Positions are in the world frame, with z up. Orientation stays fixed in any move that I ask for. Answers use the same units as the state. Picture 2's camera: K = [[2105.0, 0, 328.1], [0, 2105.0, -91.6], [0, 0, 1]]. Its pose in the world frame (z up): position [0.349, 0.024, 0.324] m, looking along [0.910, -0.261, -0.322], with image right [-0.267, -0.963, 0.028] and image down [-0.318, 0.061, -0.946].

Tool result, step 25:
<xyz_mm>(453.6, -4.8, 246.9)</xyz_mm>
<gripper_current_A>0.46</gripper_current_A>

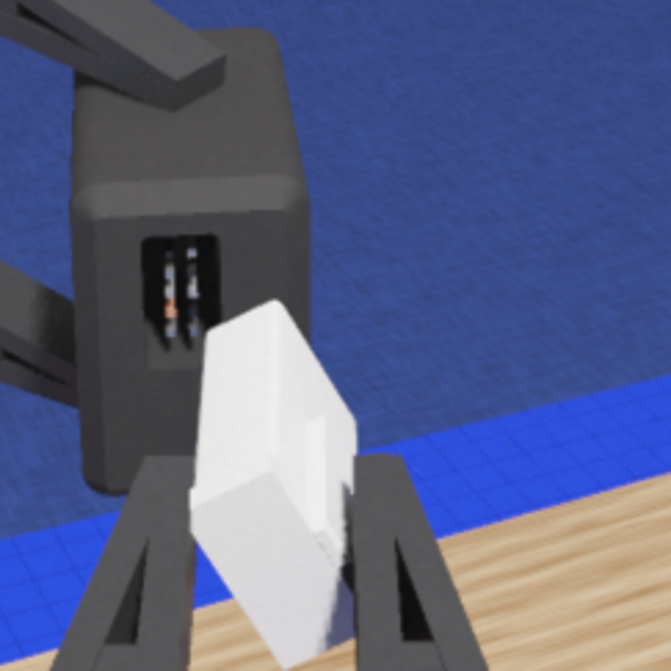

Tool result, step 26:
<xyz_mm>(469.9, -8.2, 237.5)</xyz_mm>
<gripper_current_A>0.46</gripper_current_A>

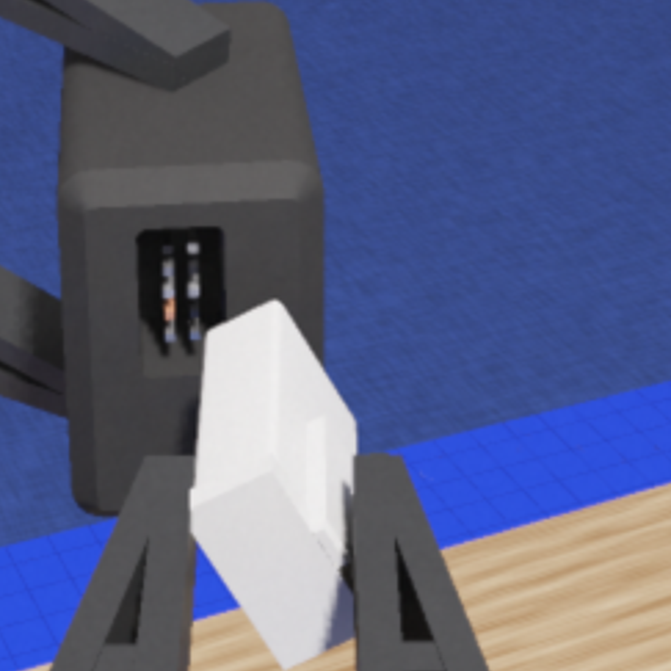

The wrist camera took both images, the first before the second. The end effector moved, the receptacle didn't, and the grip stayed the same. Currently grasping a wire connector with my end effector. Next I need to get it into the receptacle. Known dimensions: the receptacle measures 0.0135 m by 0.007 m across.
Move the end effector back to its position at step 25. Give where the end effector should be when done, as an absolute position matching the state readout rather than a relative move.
(453.6, -4.8, 246.9)

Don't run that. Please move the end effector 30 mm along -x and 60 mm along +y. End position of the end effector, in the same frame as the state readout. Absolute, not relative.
(439.9, 51.8, 237.5)

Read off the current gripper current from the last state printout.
0.46 A
